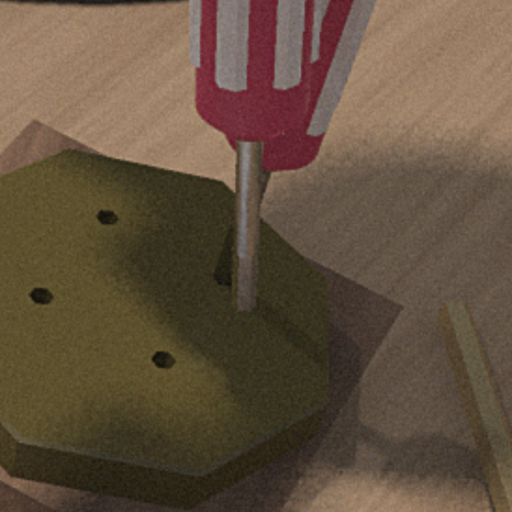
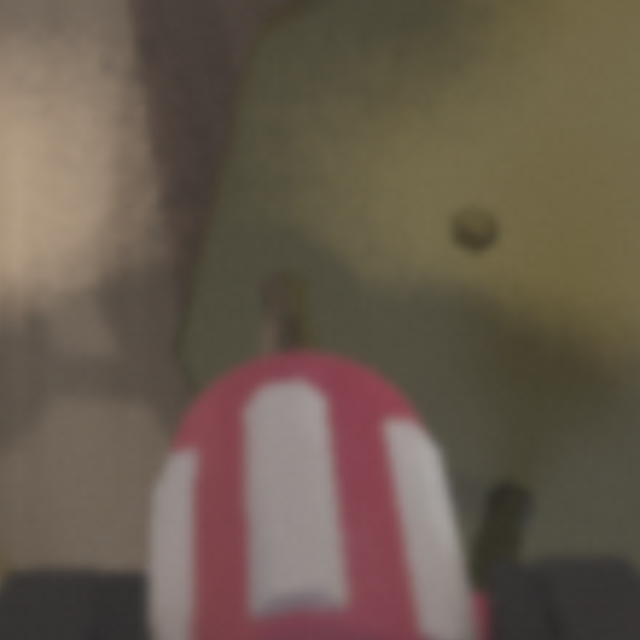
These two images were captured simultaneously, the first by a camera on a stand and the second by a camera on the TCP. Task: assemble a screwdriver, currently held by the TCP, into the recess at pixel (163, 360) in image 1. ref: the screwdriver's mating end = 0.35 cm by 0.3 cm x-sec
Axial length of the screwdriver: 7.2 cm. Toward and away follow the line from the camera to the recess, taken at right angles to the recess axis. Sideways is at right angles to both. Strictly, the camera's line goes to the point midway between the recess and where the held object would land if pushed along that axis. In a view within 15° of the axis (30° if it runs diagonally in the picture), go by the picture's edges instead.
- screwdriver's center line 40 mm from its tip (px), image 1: (253, 62)
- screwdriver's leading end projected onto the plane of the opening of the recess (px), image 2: (342, 195)
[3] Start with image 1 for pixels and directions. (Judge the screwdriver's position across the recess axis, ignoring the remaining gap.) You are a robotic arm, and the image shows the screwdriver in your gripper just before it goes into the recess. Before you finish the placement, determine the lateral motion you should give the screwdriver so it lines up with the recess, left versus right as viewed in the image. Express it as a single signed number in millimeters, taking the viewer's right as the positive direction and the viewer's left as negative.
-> -8.4 mm
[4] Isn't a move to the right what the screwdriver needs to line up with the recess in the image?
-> No
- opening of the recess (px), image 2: (473, 229)
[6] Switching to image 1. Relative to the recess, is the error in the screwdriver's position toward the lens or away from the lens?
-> Toward the lens
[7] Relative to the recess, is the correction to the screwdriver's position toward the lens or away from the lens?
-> Away from the lens
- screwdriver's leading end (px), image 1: (243, 305)
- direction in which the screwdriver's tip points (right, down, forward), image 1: [-0.01, 0.74, 0.67]
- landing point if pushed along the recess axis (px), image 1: (208, 402)
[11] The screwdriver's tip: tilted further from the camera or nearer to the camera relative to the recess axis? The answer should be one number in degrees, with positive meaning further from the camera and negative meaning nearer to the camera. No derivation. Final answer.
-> -2
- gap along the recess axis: 21.2 mm
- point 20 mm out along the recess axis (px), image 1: (193, 267)
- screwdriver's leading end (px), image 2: (285, 292)
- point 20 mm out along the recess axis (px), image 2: (433, 324)
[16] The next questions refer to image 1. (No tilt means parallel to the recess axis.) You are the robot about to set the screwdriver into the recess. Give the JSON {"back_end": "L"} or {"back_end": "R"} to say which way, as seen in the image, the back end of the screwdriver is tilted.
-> {"back_end": "L"}
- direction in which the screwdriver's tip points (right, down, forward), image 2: [-0.01, -0.24, 0.97]
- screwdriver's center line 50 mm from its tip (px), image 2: (310, 599)
